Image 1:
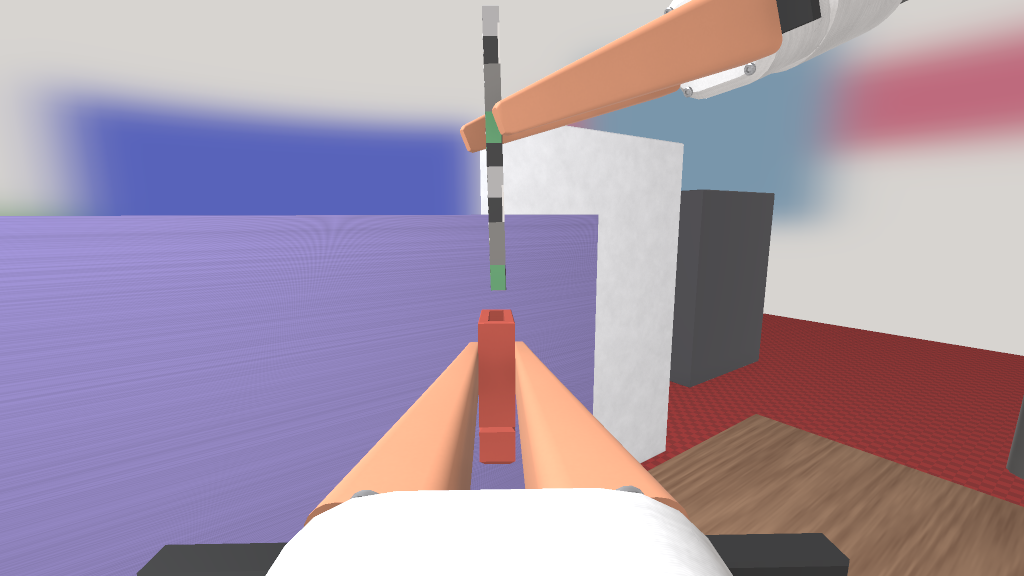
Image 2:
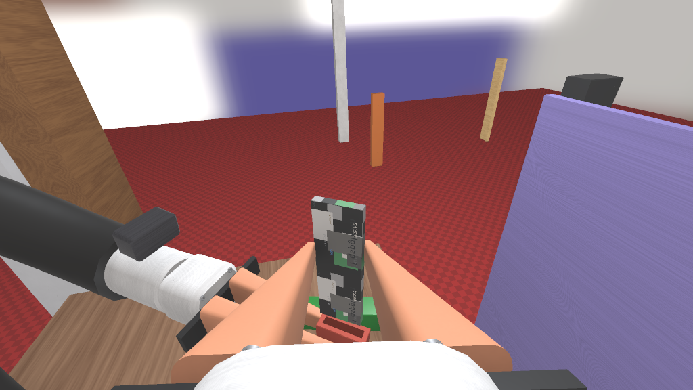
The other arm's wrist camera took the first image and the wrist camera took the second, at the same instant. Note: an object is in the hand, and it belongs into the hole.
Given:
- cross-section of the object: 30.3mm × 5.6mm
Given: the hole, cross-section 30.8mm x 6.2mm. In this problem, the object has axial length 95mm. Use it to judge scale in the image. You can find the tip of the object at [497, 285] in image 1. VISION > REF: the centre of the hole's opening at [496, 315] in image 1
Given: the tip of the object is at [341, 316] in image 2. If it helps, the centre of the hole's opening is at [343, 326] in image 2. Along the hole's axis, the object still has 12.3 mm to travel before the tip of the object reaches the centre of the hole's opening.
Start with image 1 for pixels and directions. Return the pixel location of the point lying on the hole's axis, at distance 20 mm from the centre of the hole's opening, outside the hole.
[496, 265]

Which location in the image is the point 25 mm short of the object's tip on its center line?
[495, 221]

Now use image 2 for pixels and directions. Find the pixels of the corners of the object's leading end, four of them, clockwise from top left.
[323, 307], [362, 319], [360, 326], [320, 313]

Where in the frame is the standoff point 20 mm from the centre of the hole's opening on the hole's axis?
[344, 309]

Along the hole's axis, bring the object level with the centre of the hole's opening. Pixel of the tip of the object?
[340, 326]

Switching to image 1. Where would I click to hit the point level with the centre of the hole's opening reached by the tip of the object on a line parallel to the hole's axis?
[497, 315]

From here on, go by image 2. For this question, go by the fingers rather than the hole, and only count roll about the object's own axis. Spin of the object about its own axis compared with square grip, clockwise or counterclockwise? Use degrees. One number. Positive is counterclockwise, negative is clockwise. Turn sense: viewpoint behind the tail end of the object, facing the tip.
-22.6

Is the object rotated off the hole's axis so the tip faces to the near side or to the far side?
Near side

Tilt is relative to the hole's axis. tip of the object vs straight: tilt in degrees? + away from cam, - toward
-2.3°

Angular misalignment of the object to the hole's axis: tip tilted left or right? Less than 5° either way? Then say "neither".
neither

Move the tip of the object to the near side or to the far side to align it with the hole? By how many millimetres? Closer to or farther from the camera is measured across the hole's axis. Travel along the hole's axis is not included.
Near side, 0.1 mm
